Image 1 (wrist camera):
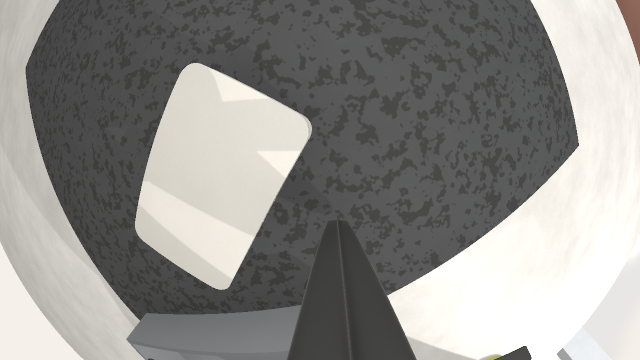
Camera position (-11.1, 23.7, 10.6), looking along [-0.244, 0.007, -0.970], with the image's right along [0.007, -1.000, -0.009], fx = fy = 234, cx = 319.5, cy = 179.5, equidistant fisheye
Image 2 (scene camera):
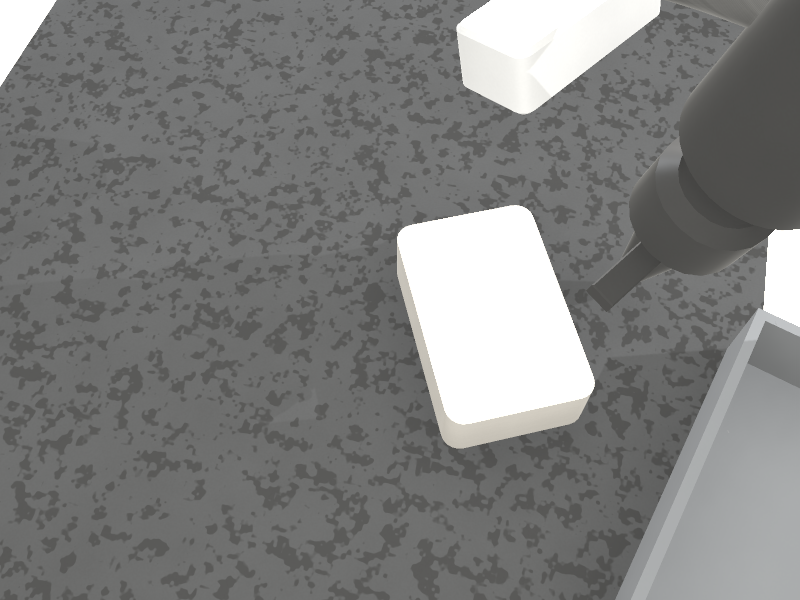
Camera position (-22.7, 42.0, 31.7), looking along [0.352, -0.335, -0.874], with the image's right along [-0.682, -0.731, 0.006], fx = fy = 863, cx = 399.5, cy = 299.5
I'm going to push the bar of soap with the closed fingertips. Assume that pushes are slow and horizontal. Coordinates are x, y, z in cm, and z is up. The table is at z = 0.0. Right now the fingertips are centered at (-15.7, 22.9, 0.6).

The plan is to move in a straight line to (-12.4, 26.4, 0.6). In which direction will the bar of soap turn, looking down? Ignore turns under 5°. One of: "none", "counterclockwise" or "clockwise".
counterclockwise

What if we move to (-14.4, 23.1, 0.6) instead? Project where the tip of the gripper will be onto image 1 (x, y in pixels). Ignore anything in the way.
(334, 196)

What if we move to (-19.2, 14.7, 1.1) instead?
(471, 274)

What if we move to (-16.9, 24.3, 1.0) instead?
(306, 250)
